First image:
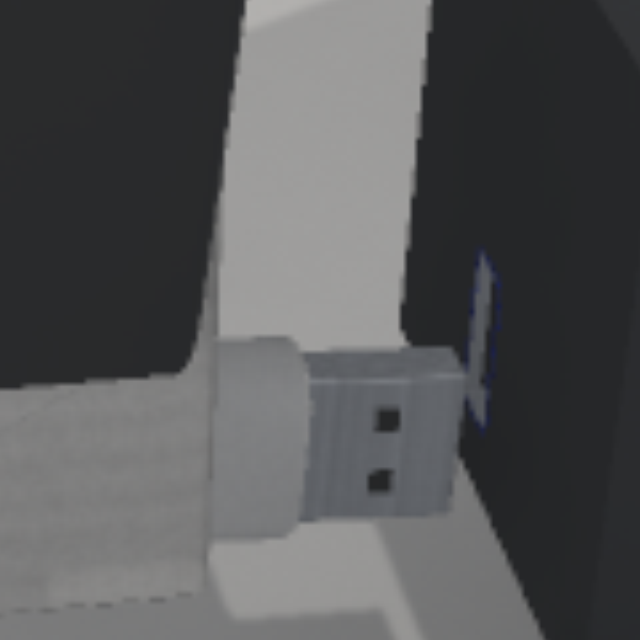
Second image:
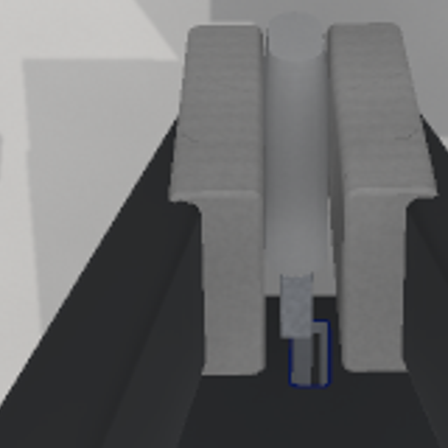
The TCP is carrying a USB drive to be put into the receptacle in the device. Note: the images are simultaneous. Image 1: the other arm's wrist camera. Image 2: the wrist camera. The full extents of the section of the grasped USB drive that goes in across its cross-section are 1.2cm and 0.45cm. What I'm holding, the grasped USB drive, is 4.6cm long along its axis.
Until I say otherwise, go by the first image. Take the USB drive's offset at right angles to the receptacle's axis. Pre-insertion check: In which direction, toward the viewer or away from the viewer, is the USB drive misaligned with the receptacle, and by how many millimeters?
Away from the viewer, 1.9 mm
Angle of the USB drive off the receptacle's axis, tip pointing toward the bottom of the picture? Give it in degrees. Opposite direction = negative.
1.9
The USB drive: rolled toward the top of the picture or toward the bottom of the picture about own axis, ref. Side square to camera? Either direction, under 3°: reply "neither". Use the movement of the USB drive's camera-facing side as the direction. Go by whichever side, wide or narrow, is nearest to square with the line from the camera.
down
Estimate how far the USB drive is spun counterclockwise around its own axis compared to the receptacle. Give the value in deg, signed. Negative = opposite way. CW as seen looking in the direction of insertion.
2.8
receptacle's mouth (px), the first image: x=482, y=340
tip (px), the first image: x=451, y=430
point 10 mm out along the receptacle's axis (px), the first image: x=349, y=350
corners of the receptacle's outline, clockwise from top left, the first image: x=480, y=250, x=499, y=287, x=483, y=430, x=464, y=392
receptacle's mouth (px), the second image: x=310, y=352
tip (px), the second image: x=295, y=308
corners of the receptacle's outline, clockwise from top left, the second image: x=293, y=321, x=327, y=321, x=327, y=384, x=291, y=384
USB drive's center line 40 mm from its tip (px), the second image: x=295, y=73
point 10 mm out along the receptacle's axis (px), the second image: x=310, y=294
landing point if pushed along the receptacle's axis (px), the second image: x=295, y=321
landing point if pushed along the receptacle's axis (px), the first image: x=482, y=428
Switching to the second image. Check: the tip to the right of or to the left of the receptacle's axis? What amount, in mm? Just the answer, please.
left, 2.1 mm
